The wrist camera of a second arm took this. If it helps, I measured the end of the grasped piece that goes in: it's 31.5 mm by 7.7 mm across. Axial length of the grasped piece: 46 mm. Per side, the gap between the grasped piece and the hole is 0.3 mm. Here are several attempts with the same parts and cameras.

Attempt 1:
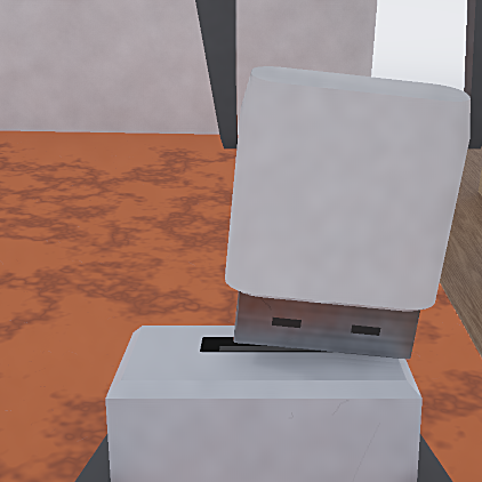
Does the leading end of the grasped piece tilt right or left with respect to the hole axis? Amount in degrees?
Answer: Left, 6°

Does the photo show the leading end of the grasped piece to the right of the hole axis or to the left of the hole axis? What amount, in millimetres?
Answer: Right, 6.2 mm

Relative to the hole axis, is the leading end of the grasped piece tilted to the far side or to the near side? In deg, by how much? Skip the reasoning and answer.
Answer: Far side, 8°
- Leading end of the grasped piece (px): (321, 341)
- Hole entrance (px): (287, 344)

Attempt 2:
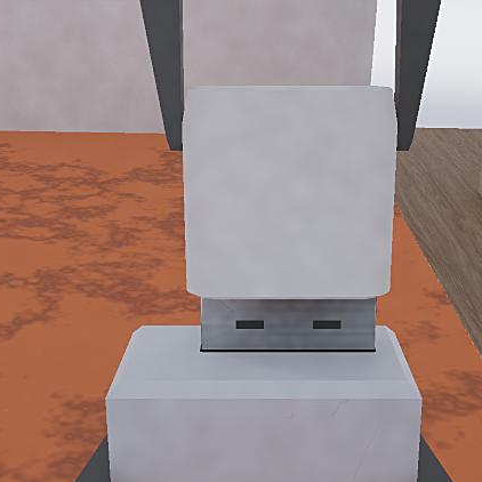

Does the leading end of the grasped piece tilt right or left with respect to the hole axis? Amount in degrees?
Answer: 0°

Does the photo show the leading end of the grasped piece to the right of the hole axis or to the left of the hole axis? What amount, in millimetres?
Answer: 0.0 mm

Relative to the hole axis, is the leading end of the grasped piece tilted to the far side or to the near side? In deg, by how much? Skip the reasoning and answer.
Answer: 0°
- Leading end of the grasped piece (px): (287, 343)
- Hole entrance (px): (287, 344)

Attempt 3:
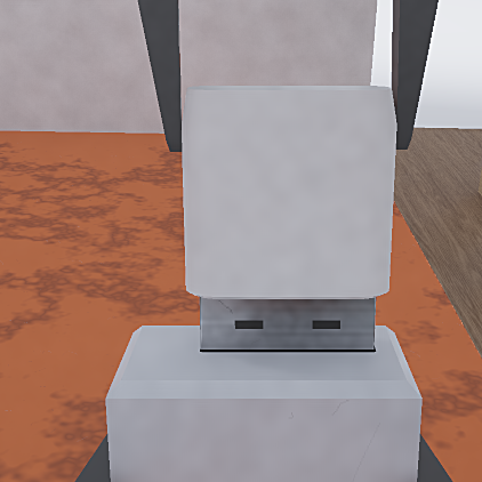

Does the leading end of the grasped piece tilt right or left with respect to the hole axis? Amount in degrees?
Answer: 0°

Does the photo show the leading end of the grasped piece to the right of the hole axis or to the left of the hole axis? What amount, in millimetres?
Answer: Left, 0.1 mm

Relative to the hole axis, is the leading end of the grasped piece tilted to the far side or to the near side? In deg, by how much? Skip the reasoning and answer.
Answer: 0°
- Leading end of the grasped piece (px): (286, 343)
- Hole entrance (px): (287, 344)

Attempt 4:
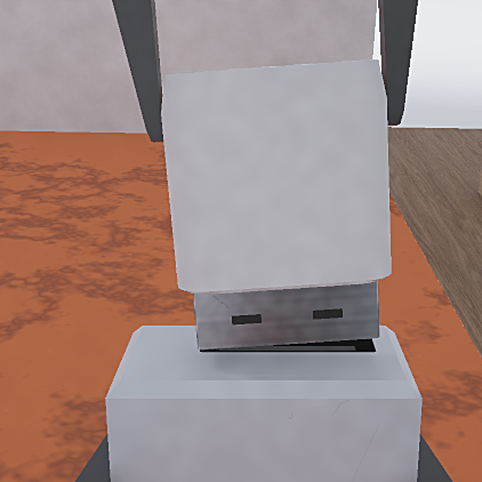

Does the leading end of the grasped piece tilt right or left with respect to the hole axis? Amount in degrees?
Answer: Right, 4°

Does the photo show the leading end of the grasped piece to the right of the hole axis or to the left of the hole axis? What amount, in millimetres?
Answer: Right, 0.1 mm

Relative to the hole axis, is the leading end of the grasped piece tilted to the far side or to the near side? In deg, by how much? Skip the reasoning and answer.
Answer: Near side, 2°
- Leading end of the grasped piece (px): (288, 337)
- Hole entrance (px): (287, 344)

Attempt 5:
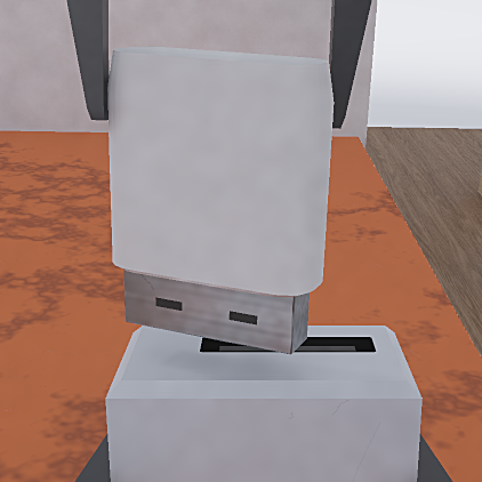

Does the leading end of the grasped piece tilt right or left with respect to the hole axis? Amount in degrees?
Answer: Left, 2°

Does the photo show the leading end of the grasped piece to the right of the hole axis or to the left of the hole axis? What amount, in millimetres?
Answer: Left, 13.0 mm

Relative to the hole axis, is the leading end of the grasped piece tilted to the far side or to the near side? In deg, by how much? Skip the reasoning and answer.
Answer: Far side, 3°
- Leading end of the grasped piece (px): (214, 330)
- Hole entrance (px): (287, 344)

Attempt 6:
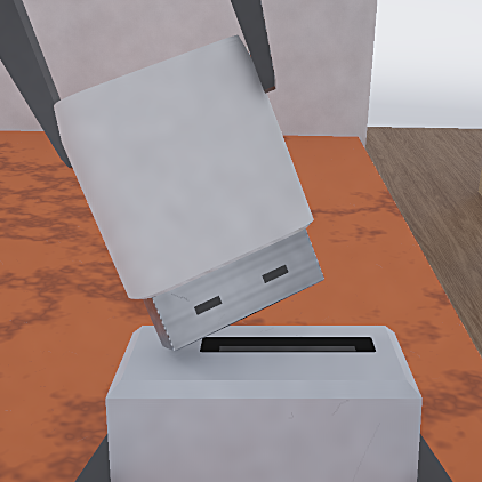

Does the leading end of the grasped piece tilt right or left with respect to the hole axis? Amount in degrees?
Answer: Right, 21°

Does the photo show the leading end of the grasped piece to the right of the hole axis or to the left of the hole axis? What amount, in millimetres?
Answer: Left, 7.9 mm

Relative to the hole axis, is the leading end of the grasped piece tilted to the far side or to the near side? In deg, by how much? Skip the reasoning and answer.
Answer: Near side, 5°
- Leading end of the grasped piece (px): (244, 313)
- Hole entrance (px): (287, 344)

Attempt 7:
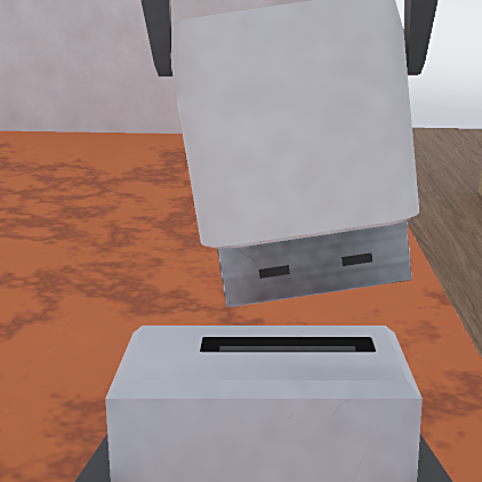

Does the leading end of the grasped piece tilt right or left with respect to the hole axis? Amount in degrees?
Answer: Right, 8°

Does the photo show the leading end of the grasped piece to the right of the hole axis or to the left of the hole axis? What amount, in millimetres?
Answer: Right, 5.1 mm

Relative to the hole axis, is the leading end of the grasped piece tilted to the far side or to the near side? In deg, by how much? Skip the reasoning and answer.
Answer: 0°
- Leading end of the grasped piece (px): (317, 288)
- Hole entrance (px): (287, 344)

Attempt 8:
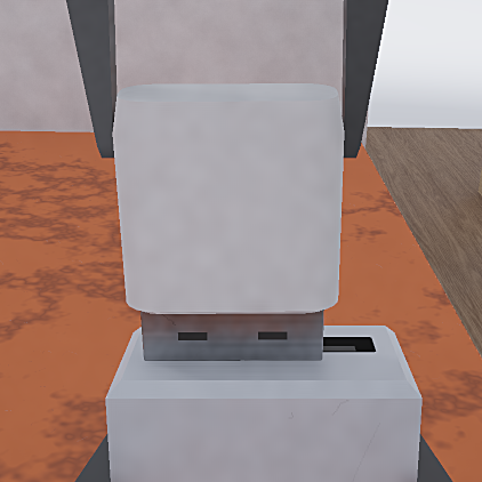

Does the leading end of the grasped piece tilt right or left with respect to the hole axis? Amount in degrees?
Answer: 0°

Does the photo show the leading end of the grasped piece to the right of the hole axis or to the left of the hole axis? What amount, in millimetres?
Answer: Left, 9.8 mm

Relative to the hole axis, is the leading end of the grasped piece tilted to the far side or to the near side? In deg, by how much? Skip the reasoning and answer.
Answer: Far side, 8°
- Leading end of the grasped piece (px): (233, 350)
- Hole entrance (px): (287, 344)
